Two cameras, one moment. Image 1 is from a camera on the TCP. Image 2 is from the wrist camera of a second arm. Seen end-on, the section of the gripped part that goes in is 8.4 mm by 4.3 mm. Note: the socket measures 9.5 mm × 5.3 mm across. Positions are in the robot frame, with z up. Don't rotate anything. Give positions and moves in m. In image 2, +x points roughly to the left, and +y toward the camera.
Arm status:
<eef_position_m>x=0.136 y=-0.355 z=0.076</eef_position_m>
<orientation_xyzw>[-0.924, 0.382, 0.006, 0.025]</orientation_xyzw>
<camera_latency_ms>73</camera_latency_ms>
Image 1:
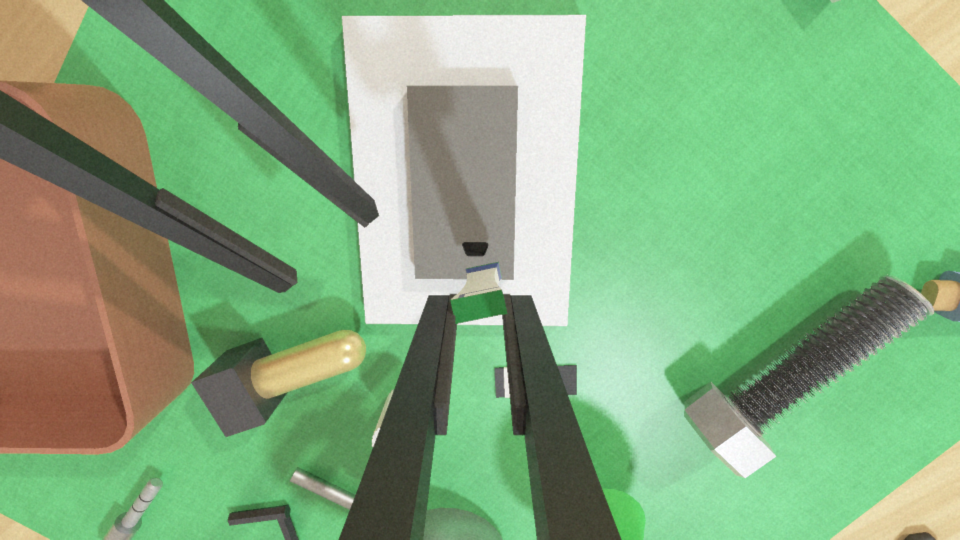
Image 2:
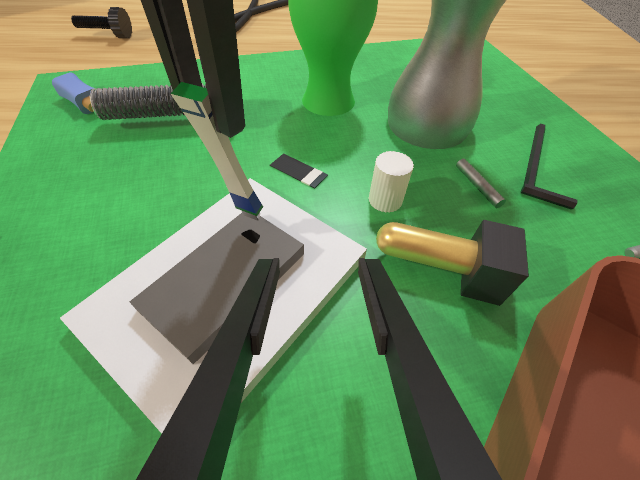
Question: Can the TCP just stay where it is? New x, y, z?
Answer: x=0.136 y=-0.355 z=0.076
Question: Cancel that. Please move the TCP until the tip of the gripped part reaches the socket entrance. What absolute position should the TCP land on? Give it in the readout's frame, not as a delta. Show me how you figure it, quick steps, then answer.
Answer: Now at x=0.136 y=-0.355 z=0.076
Move by x=0.002 y=0.006 z=-0.007
x: 0.136 + 0.002 = 0.138
y: -0.355 + 0.006 = -0.349
z: 0.076 - 0.007 = 0.069
Final answer: x=0.138 y=-0.349 z=0.069
